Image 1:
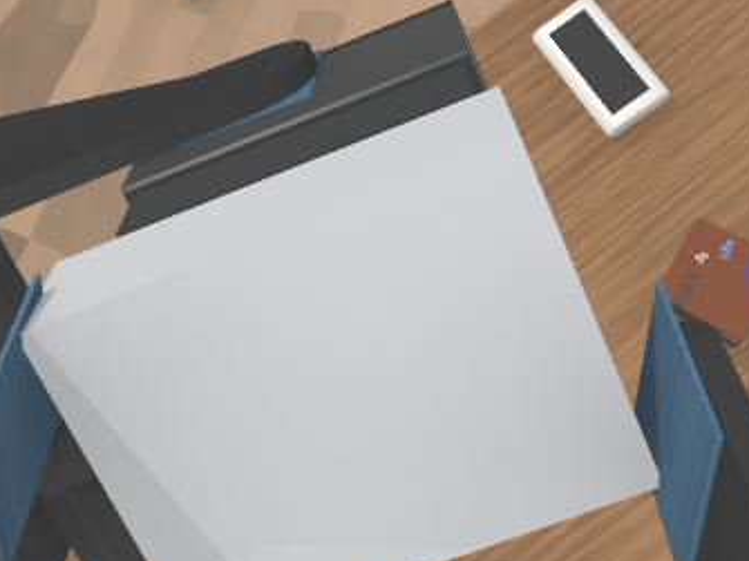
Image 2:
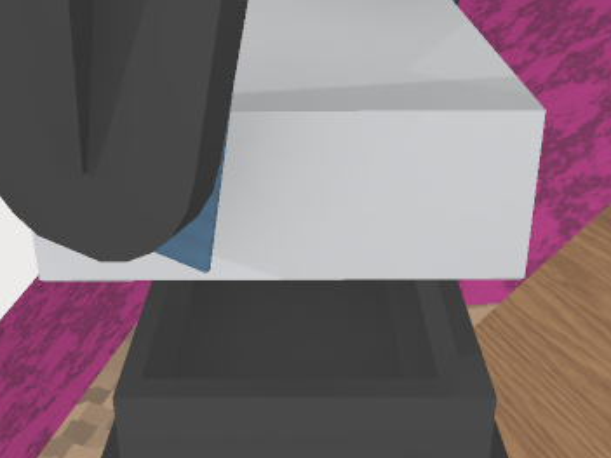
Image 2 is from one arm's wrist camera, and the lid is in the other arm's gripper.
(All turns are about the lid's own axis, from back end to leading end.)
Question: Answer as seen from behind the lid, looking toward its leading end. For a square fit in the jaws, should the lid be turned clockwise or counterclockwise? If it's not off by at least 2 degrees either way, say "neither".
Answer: Clockwise
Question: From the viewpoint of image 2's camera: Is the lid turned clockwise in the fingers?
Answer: No
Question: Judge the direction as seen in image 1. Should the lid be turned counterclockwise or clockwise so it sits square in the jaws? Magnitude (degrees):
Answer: 24 degrees clockwise
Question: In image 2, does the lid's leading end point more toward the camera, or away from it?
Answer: Away
